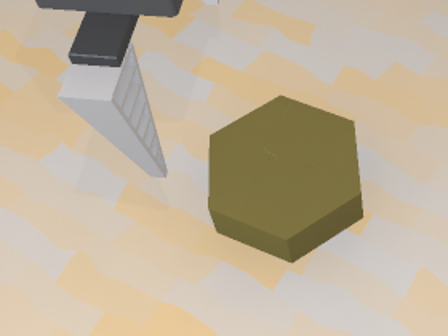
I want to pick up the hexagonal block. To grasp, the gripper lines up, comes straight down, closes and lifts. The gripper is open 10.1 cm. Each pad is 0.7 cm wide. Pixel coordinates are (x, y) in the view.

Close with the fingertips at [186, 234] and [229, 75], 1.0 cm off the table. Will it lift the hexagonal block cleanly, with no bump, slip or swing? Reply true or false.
false
